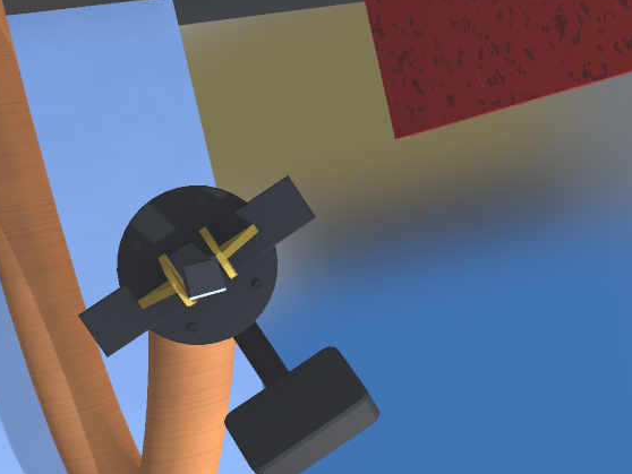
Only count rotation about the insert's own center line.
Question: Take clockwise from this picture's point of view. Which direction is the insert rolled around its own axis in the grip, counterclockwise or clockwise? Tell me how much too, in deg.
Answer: 18° clockwise
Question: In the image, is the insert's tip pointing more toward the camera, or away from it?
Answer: toward
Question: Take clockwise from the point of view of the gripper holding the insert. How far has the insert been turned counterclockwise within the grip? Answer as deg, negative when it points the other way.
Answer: 18
